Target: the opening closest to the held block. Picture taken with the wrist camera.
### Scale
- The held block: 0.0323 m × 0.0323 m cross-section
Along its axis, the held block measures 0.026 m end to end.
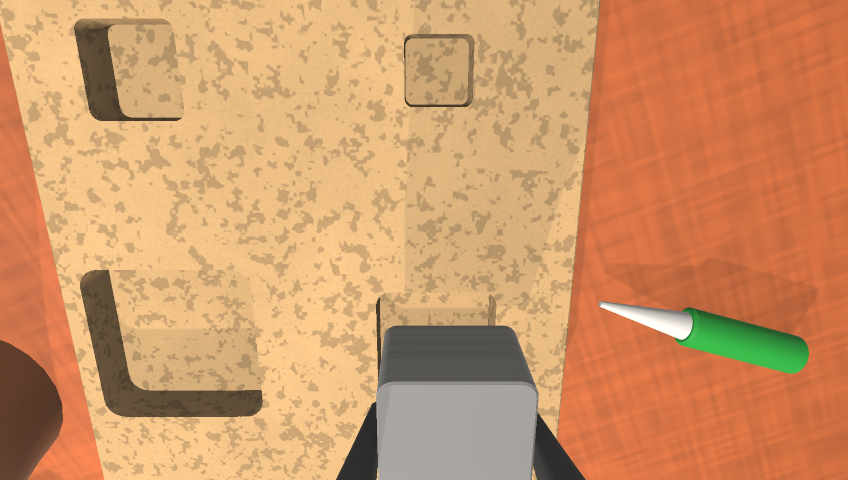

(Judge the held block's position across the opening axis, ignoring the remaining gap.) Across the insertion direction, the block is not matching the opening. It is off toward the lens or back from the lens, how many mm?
Back from the lens, 1.1 mm.
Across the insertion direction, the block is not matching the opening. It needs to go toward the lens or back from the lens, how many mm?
Toward the lens, 1.1 mm.
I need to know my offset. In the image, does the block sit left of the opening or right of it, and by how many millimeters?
Right of it, 2.7 mm
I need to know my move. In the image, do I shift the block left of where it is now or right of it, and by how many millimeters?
Left of it, 2.7 mm
